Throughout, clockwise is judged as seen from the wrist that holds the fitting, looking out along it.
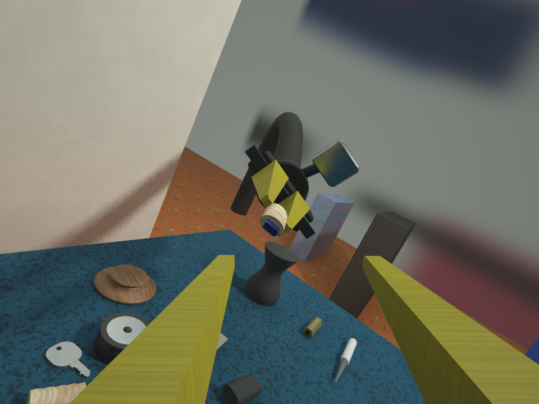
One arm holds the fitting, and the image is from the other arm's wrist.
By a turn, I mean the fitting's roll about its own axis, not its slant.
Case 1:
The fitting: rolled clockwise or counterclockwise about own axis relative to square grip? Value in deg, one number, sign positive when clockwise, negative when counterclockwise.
15
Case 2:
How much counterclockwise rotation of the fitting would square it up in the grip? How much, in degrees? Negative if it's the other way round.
15
